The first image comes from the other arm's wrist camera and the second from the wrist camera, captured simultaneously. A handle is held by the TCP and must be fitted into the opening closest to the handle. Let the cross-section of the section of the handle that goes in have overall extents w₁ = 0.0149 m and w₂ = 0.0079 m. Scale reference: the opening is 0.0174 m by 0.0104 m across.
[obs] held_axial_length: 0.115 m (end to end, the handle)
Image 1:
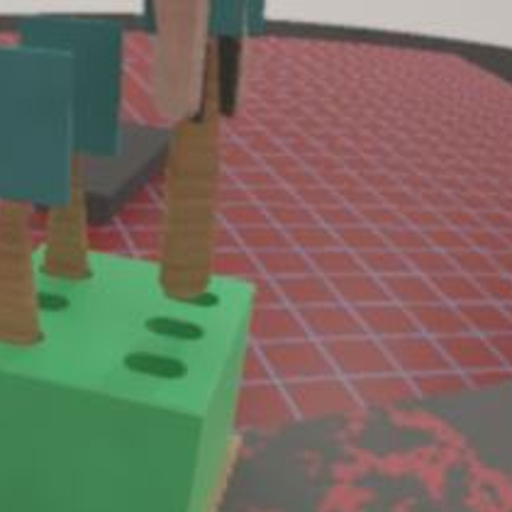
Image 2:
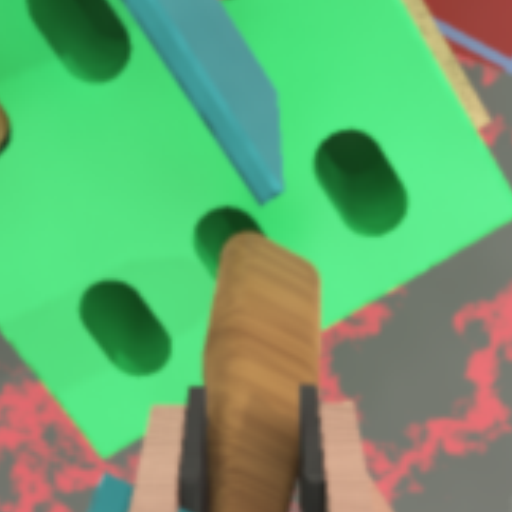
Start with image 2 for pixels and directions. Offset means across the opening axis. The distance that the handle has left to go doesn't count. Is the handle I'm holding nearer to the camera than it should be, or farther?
It's nearer than it should be.

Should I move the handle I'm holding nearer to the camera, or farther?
I should move it farther.

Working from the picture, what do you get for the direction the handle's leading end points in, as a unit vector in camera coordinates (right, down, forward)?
[0.05, -0.48, 0.88]

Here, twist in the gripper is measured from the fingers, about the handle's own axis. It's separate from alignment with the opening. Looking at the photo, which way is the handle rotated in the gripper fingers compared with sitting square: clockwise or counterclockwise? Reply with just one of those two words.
clockwise

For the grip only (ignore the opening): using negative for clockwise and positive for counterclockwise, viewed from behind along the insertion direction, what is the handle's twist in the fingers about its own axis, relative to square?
-30°

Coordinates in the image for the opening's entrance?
[240, 258]

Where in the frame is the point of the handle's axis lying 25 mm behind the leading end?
[265, 330]

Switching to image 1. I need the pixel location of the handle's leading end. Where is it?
[183, 294]

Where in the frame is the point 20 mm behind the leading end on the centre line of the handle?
[188, 232]

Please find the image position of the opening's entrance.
[174, 328]

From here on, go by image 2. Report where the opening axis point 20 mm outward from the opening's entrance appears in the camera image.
[238, 306]

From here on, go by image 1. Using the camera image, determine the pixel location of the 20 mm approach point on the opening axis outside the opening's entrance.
[181, 265]

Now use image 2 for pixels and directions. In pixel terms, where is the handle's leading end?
[272, 260]

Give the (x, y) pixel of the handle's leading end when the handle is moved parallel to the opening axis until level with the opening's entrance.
[271, 241]

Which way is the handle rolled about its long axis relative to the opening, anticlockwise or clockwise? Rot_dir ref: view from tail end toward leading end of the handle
Anticlockwise

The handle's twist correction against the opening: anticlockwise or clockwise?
The twist correction is clockwise.

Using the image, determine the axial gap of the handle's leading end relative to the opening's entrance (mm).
8.4 mm

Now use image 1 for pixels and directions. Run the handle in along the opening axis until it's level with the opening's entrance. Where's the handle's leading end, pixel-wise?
[180, 319]

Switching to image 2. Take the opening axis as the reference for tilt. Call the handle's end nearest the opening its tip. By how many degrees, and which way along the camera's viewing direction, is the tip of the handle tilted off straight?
2° toward the camera

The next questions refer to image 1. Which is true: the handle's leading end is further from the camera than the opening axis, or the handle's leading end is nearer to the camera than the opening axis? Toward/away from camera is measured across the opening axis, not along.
Further

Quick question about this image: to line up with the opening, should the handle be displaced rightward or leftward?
It should be displaced leftward.

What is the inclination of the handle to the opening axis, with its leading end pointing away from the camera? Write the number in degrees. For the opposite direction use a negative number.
+3

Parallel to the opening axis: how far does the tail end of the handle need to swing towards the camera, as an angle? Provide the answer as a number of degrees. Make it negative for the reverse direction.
-3
